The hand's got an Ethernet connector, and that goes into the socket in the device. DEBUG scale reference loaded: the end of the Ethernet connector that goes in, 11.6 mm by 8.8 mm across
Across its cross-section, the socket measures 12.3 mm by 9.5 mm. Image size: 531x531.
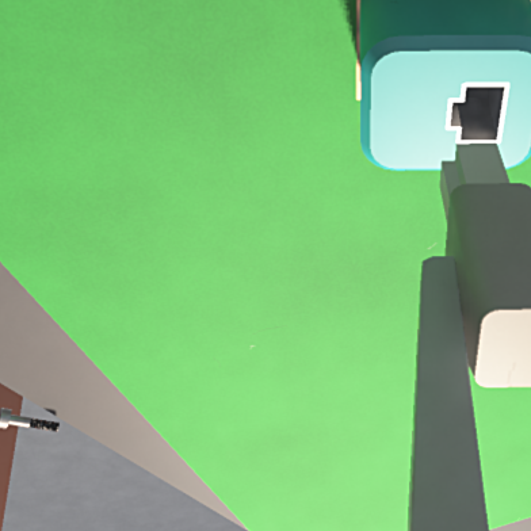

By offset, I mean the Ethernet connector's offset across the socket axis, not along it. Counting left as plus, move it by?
-3.4 mm
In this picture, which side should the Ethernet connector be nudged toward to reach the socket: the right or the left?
It should be nudged toward the right.
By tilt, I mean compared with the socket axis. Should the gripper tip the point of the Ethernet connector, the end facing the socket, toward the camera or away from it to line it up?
Toward the camera
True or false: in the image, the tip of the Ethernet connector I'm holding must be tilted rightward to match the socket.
True
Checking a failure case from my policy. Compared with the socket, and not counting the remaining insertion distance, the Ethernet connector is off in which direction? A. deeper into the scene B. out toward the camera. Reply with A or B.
B
